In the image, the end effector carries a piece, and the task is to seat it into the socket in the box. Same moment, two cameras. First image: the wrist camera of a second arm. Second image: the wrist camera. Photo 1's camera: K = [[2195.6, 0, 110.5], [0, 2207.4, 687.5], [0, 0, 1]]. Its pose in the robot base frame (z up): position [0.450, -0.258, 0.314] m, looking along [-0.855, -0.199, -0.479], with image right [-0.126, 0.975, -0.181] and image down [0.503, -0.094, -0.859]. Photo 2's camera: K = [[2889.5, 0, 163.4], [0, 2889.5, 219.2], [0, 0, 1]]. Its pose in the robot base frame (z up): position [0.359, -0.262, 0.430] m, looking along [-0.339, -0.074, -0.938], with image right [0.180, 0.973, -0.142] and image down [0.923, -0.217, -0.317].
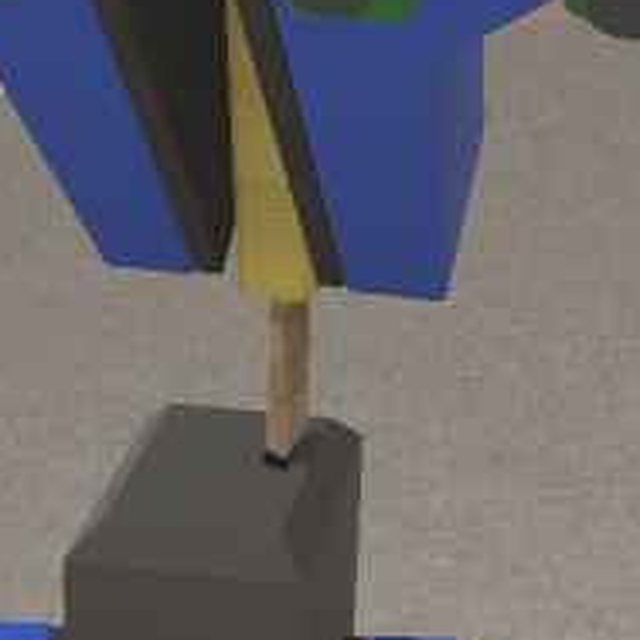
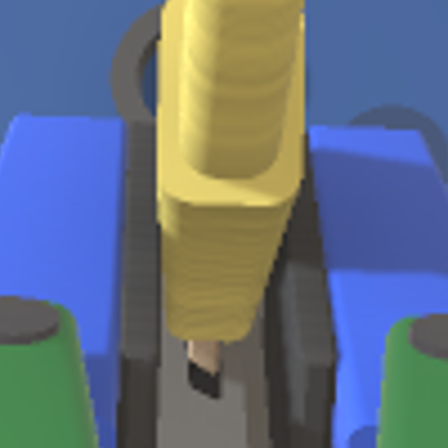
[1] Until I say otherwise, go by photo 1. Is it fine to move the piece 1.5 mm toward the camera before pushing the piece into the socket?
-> No. Roll the piece 5° counterclockwise, as seen from its rear end. Then make that move, and guide it straight in.

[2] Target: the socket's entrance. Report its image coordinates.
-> (280, 452)

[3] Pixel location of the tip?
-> (285, 440)

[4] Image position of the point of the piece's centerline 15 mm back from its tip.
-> (288, 242)

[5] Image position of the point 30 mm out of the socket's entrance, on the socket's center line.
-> (292, 28)

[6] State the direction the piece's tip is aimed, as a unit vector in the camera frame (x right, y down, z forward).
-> [0.03, 0.85, 0.53]

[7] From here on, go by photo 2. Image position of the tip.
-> (203, 331)

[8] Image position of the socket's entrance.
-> (203, 355)

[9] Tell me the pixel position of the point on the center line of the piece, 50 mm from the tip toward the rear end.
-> (237, 45)

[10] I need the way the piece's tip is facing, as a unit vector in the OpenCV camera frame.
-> [-0.02, 0.32, 0.95]

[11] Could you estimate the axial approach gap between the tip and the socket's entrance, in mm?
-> 0.2 mm

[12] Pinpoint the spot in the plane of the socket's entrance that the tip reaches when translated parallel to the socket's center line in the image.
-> (203, 332)

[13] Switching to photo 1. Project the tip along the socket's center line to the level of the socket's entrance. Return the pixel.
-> (285, 443)
